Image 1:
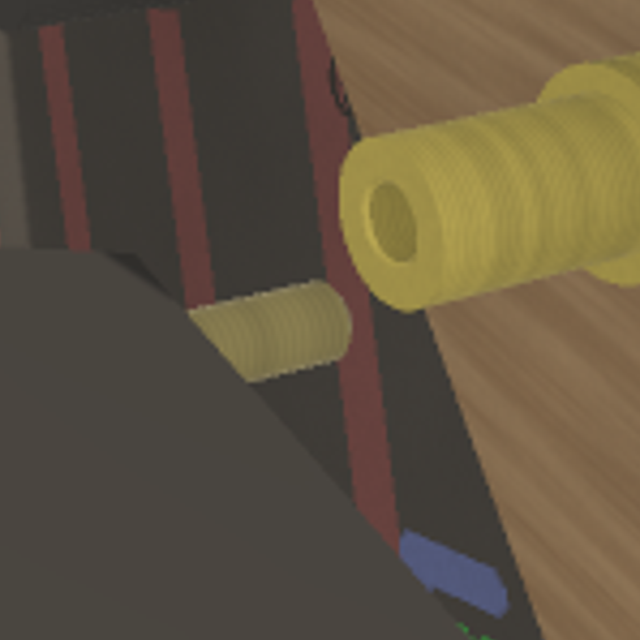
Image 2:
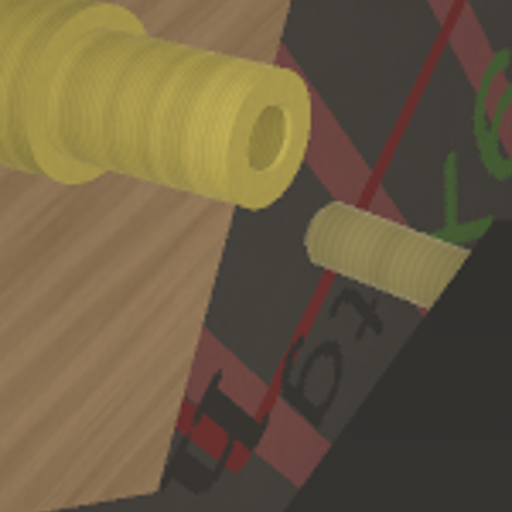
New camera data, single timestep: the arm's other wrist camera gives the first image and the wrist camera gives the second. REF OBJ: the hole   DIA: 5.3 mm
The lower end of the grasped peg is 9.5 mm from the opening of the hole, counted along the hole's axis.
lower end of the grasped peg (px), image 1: (334, 318)
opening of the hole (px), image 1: (388, 224)
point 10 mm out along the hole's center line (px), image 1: (258, 254)
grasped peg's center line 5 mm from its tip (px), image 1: (266, 334)
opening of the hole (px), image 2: (270, 139)
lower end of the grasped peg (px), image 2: (319, 229)
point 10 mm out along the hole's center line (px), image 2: (378, 166)
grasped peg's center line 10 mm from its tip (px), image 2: (433, 273)
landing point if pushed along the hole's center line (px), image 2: (213, 200)
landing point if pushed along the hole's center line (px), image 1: (463, 286)
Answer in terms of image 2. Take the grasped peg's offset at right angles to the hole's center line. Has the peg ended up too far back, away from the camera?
No
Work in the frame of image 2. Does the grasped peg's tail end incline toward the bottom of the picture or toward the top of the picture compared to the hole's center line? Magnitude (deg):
5° down
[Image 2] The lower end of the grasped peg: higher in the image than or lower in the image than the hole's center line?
lower
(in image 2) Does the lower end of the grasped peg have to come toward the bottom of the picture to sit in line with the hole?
no
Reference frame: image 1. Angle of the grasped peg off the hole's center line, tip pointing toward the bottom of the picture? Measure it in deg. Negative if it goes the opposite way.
0
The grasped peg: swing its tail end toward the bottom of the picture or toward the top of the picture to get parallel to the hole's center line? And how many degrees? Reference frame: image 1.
0°
